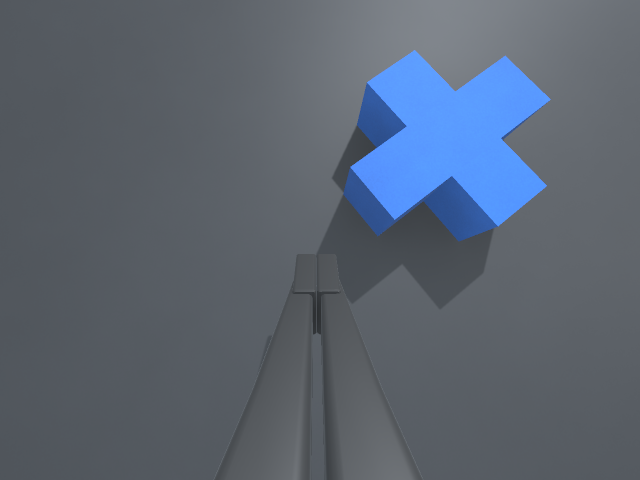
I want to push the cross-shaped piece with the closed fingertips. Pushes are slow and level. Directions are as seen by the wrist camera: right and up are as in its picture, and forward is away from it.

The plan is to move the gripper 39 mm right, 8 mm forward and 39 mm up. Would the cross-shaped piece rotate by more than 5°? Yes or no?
No

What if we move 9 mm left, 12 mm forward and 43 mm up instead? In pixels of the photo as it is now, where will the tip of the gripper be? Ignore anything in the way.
(295, 169)

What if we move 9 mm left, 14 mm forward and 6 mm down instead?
(295, 283)

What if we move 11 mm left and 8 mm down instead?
(288, 294)

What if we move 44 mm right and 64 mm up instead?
(431, 106)
